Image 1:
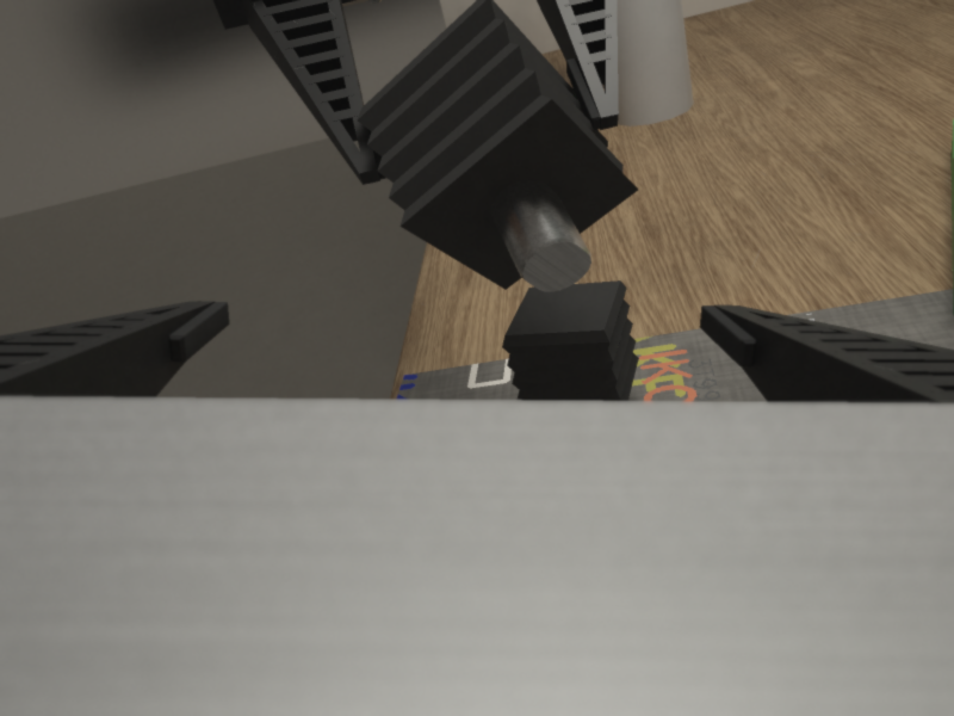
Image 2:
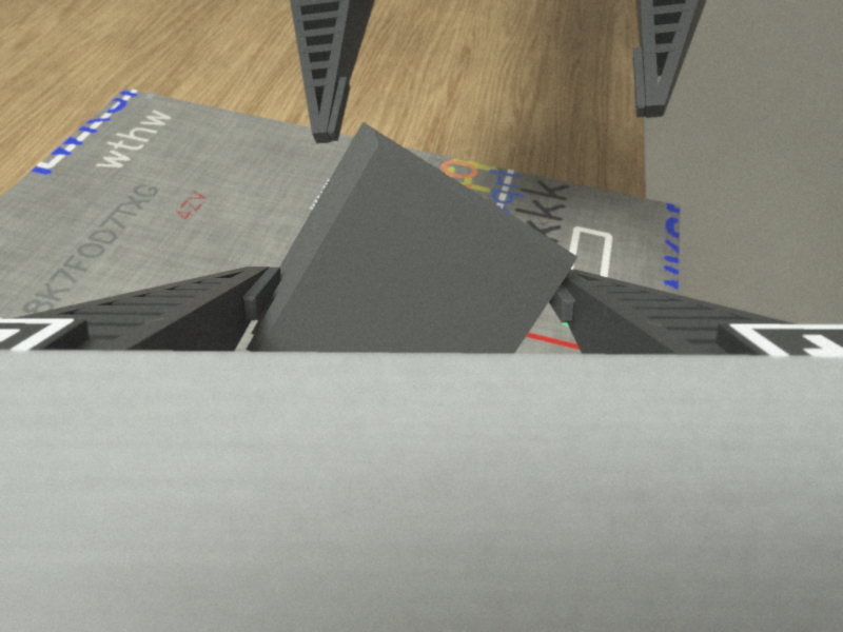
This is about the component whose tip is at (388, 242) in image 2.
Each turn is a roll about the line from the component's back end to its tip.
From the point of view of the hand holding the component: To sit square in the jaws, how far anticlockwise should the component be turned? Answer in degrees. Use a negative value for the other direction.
31

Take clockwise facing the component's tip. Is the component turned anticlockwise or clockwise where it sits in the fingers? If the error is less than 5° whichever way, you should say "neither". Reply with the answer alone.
anticlockwise
